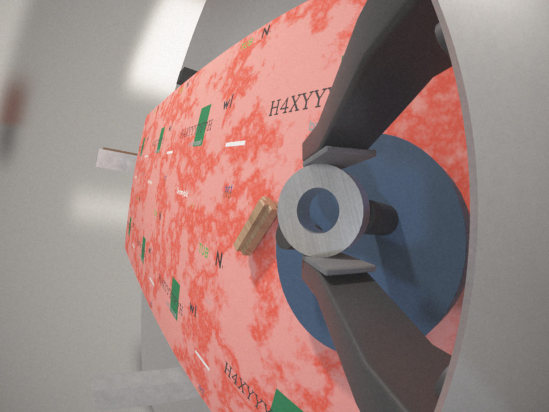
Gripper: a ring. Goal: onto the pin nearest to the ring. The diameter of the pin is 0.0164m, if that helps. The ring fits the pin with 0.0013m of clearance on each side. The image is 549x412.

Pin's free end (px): (359, 215)
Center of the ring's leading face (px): (328, 210)
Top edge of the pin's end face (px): (362, 197)
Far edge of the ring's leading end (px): (291, 205)
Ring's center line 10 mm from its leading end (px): (319, 210)
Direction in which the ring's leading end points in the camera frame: [0.54, 0.02, 0.84]
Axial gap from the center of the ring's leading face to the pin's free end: 9.5 mm
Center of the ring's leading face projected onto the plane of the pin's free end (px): (340, 212)
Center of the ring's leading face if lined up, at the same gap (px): (348, 213)
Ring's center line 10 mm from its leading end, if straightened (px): (313, 208)

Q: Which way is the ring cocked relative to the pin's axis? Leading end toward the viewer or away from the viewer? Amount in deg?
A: 19 degrees away

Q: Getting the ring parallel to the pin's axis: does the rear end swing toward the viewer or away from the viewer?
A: Away

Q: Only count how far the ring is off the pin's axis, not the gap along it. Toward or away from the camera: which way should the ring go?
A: Toward the camera
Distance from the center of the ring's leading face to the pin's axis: 11.0 mm
